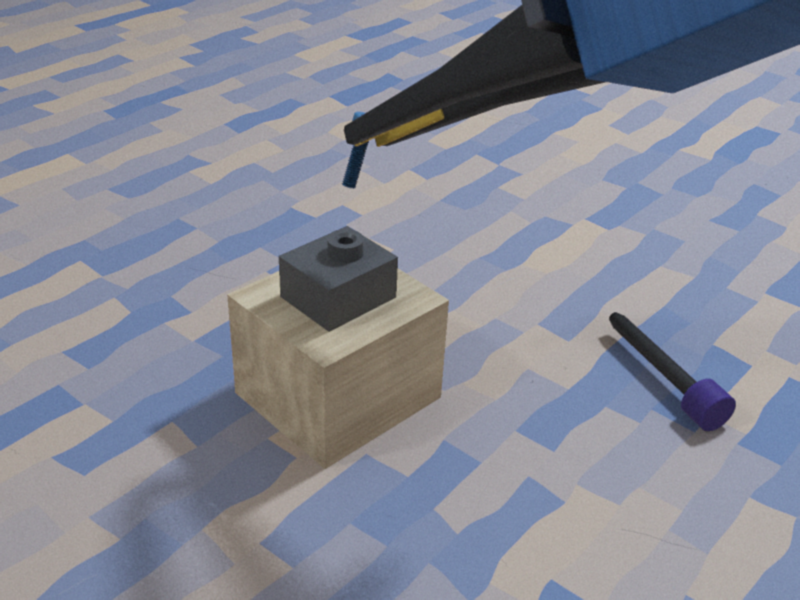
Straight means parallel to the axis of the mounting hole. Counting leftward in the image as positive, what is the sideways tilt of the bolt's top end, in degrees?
-15.2°
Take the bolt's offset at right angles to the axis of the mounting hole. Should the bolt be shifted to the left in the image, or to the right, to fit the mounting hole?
It should be shifted to the left.
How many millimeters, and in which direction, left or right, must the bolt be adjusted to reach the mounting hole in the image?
1.1 mm, left
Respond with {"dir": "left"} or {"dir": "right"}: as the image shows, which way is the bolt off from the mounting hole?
{"dir": "right"}
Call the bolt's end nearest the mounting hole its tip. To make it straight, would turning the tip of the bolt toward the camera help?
No
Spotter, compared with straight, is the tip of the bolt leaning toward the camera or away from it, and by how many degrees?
Toward the camera, 13.9°
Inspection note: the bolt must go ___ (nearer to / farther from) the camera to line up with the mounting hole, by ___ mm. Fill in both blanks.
Farther from, 3.8 mm
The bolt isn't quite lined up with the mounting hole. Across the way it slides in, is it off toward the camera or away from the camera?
toward
